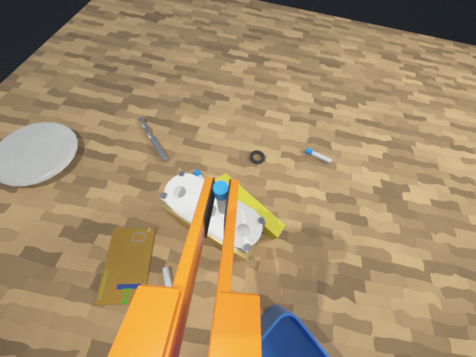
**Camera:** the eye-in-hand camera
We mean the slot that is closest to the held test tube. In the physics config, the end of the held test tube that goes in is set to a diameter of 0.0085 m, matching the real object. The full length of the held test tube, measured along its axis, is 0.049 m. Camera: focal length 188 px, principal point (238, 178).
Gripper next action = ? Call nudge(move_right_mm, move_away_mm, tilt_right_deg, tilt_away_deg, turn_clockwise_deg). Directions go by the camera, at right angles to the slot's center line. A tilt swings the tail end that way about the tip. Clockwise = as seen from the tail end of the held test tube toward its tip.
nudge(-11.6, 1.4, 2, -3, 0)

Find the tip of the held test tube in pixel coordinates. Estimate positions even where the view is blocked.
(223, 209)

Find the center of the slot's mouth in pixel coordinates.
(210, 210)

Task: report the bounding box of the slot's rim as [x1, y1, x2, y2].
[203, 204, 216, 216]

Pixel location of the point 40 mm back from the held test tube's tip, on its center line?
(221, 192)

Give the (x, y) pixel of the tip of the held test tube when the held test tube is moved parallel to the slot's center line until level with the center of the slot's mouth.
(223, 210)
